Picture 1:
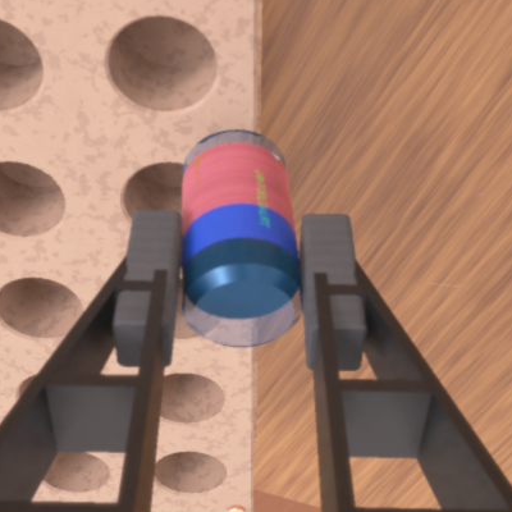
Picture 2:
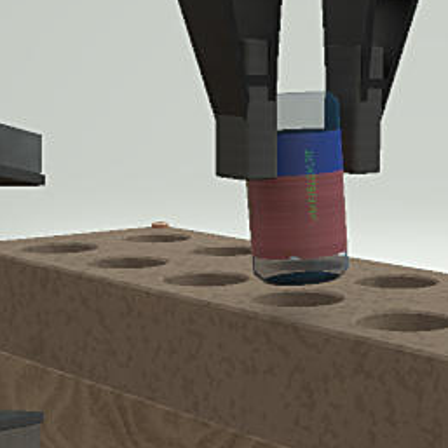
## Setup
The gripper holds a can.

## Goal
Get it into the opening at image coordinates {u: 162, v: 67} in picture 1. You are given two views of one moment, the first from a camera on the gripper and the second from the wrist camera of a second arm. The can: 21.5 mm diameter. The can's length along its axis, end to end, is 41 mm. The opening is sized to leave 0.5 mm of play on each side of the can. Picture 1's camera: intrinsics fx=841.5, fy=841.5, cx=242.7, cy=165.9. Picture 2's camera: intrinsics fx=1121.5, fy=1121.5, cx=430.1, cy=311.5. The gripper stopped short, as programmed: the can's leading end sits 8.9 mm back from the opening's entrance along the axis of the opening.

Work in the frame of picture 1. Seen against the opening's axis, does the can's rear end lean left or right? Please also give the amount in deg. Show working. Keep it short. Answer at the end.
Leading end at (234, 164)
30 mm back along its center line: (240, 268)
If it were straight, that would be at (231, 263)
The difference has a component of 10.3 px right
At about 5.46 px/mm, that's 10.3 / 5.46 = 1.9 mm
Its rear end leans asin(1.9 / 30) = 4° that way, so its leading end points left
Answer: 4° right
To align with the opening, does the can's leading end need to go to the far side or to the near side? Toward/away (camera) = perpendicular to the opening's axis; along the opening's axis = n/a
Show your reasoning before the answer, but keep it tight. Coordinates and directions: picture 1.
Picture 1: leading end at (234, 164), opening at (162, 67)
Picture 2: leading end at (301, 278), opening at (404, 320)
Let g be the gap along the axis, d the offset away from picture 1's camera, and s the offset to the right in picture 1
s ≈ 16.8 mm
In picture 1 it looks 17.4 mm out along the axis: 0.51 g + 0.86 d - 0.08 s = 17.4
In picture 2 it looks 9.0 mm out along the axis: 0.98 g + 0.16 d - 0.14 s = 9.0
Solving: g = 8.9 mm, d = 16.5 mm
Answer: near side
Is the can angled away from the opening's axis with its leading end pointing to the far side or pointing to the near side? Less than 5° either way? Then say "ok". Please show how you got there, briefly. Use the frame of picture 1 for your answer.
Leading end at (234, 164)
30 mm back along its center line: (240, 268)
If it were straight, that would be at (231, 263)
The difference has a component of 4.5 px to the far side
At about 4.0 px/mm, that's 4.5 / 4.0 = 1.1 mm
Its rear end leans asin(1.1 / 30) = 2° that way, so its leading end points to the near side
Answer: ok
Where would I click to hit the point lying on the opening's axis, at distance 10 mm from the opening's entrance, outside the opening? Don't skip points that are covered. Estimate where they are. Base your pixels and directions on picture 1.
(158, 93)
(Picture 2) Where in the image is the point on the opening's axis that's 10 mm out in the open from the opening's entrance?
(405, 276)
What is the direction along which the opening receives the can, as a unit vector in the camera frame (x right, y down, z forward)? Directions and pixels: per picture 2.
[-0.03, 0.98, 0.20]
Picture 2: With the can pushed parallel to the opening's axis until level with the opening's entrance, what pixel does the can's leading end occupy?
(301, 316)
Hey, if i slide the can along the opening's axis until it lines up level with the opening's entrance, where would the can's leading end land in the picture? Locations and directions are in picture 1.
(235, 140)
